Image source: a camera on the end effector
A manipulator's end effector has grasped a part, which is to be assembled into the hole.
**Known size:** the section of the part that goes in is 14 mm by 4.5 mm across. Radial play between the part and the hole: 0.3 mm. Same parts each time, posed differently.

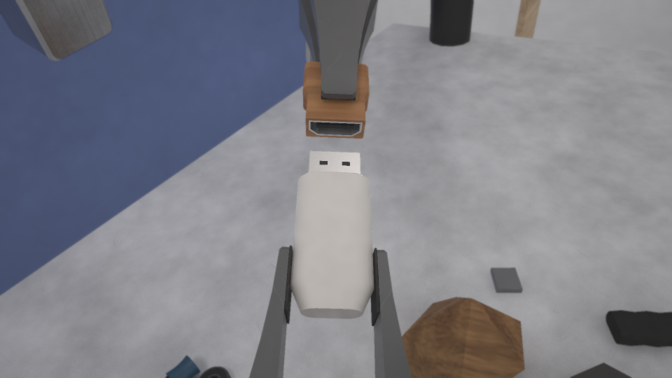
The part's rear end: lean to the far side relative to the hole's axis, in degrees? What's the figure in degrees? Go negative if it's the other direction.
0
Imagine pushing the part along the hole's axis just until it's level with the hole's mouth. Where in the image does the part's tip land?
[335, 128]

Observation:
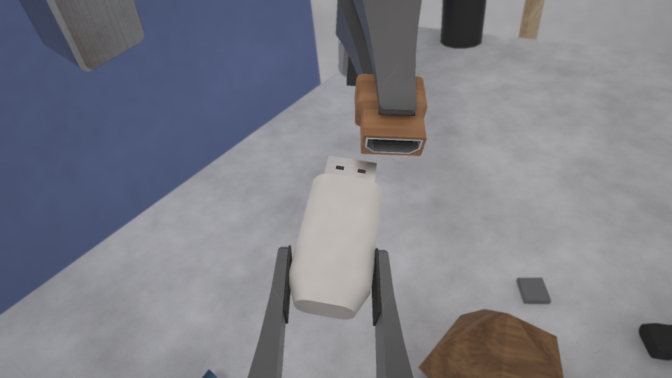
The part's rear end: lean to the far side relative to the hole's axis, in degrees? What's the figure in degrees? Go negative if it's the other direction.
-7
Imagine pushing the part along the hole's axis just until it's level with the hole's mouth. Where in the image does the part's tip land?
[352, 158]

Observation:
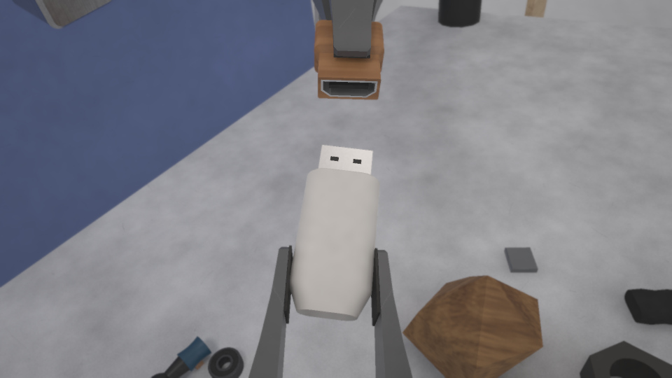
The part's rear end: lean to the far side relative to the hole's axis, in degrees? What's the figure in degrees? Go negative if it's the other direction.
3
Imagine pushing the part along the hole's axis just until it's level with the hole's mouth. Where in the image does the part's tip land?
[346, 108]

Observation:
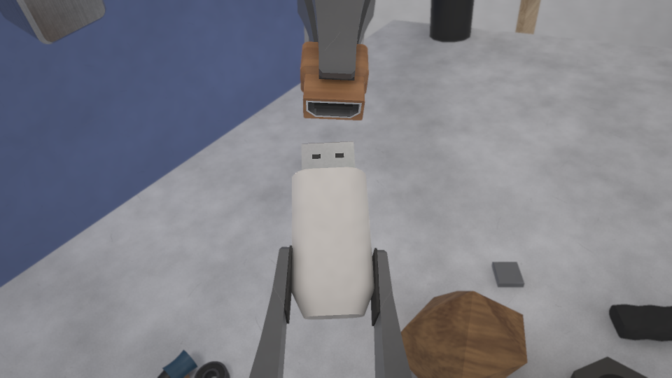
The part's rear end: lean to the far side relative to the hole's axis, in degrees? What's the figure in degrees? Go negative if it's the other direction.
10
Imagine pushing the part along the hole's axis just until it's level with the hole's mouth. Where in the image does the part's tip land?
[328, 111]

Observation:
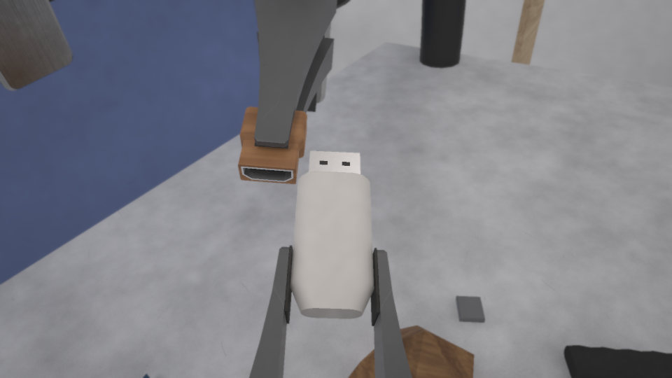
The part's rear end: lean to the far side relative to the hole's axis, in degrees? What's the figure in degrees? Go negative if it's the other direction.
1
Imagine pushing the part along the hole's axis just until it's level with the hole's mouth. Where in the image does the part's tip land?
[334, 153]

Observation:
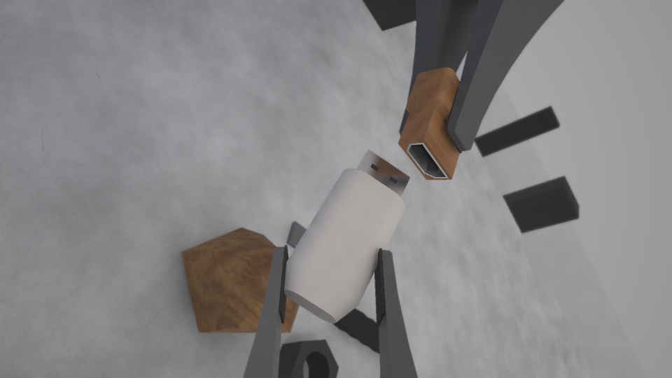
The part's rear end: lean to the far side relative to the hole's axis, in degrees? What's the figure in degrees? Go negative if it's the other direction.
-8
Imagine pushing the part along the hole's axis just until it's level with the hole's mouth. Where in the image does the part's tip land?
[388, 162]

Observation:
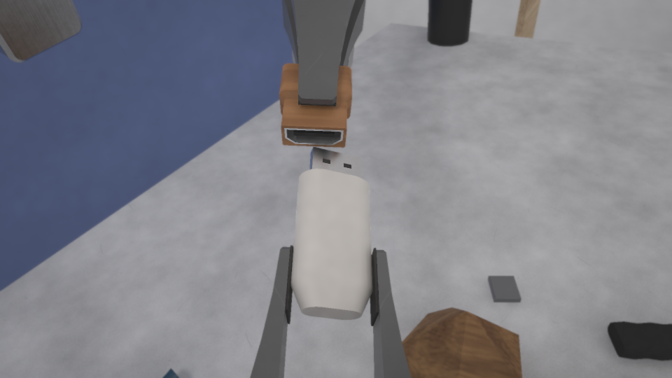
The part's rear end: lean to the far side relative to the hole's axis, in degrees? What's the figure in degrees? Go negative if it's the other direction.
0
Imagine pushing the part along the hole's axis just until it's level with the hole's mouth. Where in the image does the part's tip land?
[334, 152]

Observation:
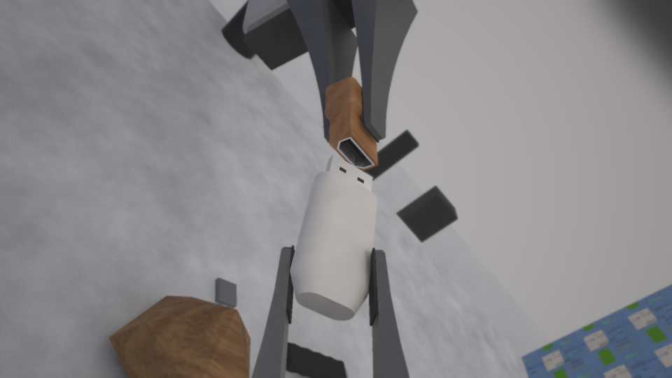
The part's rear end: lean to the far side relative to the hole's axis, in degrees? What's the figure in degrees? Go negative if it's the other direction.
-11
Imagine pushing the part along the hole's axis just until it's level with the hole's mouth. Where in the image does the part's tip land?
[349, 148]
